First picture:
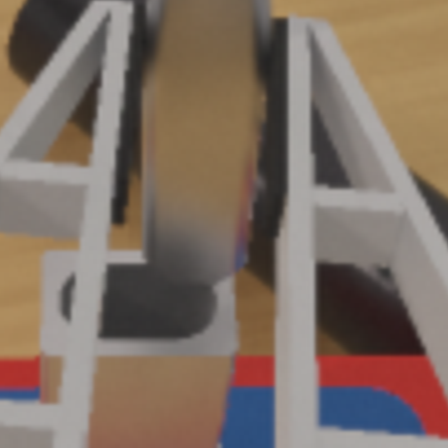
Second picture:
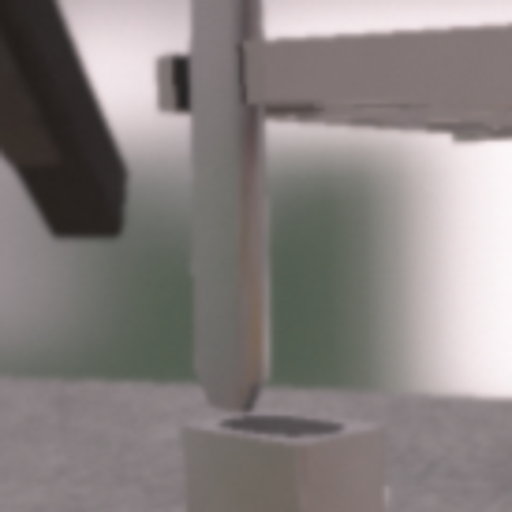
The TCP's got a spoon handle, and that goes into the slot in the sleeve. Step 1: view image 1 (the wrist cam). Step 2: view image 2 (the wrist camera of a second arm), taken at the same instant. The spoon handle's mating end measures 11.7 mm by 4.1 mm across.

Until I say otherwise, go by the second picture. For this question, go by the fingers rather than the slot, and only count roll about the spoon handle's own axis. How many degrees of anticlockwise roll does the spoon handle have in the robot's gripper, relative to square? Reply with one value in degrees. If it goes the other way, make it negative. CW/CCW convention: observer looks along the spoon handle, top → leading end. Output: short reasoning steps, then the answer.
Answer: Across its leading end, its midline runs from (222, 409) to (239, 407)
Square in the fingers, that would run from (222, 409) to (239, 407)
So it's rolled about 0°
Final answer: 0
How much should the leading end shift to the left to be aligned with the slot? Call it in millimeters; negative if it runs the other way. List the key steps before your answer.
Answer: Leading end at (230, 408), slot at (280, 425)
Gap along the axis ≈ 1.8 mm
Pushed straight in, it lands at (231, 423)
Its miss has a component of 48.8 px to the left
Scale that way ≈ 8.48 px/mm
Offset = 48.8 / 8.48 = 5.8 mm
Final answer: -5.8
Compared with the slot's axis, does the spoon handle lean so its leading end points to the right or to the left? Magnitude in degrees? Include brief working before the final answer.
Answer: Leading end at (230, 408)
30 mm back along its center line: (227, 145)
If it were straight, that would be at (215, 145)
The difference has a component of 12.8 px to the right
At about 8.91 px/mm, that's 12.8 / 8.91 = 1.4 mm
Its top leans asin(1.4 / 30) = 3° that way, so its leading end points to the left
Final answer: 3° left
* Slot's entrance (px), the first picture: (138, 301)
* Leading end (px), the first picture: (192, 274)
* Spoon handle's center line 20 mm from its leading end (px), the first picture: (199, 165)
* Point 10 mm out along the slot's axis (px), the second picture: (276, 340)
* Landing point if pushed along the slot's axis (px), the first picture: (191, 283)
